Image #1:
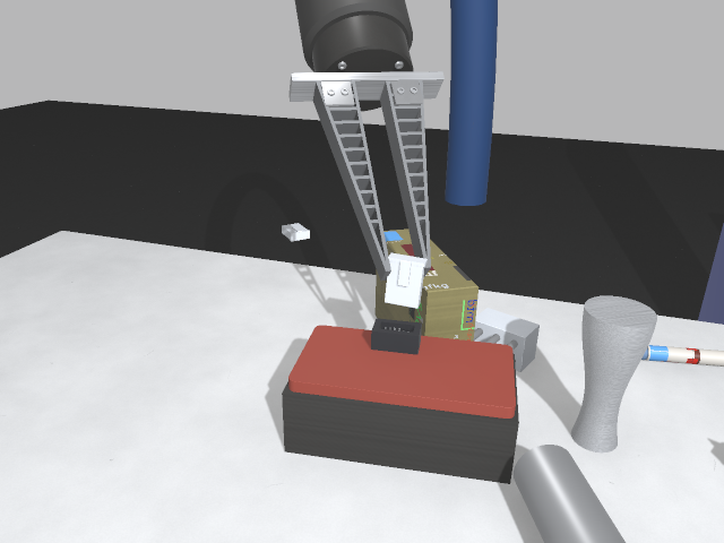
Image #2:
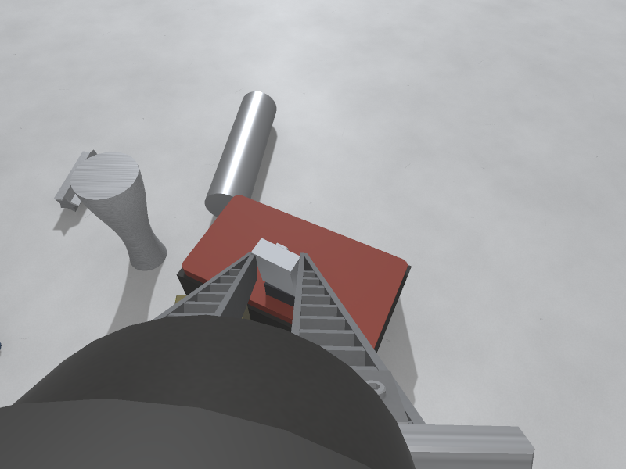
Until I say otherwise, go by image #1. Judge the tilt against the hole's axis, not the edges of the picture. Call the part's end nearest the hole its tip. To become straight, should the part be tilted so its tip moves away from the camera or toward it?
It should be tilted so its tip moves away from the camera.
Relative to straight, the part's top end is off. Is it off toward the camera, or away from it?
away
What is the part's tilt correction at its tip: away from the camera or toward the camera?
The tip needs 4° away from the camera.
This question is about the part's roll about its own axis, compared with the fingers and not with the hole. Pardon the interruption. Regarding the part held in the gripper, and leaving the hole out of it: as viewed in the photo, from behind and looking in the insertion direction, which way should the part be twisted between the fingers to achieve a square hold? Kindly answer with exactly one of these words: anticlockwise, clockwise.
anticlockwise
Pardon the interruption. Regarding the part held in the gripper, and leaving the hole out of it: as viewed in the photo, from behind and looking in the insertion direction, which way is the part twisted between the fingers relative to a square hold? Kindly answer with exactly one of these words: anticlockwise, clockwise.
clockwise
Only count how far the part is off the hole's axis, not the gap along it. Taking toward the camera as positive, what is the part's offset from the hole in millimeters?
-7 mm
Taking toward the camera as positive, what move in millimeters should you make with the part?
7 mm
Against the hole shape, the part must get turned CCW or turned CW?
CCW
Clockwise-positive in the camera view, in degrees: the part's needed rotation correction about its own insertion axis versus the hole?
-4°
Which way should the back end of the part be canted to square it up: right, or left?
It should be canted left.
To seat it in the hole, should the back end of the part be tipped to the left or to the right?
left
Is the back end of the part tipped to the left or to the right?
right
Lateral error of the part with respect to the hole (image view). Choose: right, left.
Right
